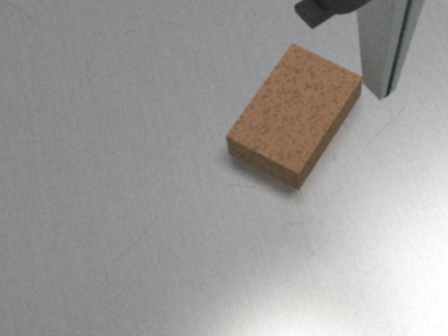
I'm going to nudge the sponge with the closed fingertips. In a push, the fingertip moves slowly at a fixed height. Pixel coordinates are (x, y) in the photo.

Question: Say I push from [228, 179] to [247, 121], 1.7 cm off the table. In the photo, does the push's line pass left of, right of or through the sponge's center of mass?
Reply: Left of it

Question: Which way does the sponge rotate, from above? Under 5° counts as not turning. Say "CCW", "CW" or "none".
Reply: CW
